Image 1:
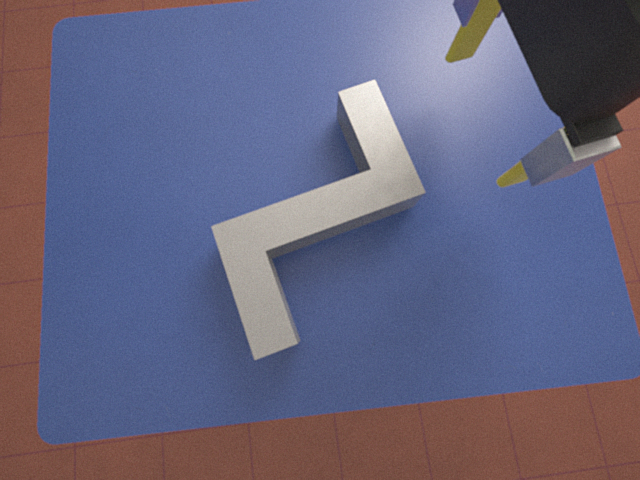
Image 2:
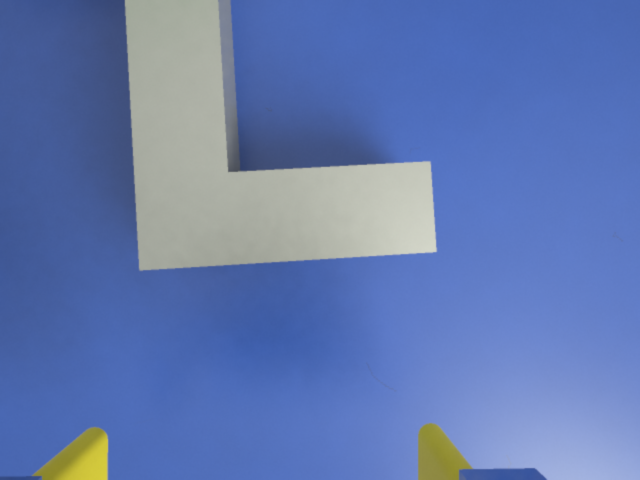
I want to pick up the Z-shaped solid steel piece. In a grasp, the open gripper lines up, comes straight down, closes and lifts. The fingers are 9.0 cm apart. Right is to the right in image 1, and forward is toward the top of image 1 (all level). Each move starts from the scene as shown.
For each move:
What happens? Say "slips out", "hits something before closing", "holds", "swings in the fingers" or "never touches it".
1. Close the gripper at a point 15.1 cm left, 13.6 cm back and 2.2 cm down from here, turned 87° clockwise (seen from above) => swings in the fingers
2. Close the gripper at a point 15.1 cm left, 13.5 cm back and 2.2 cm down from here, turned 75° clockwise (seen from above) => swings in the fingers
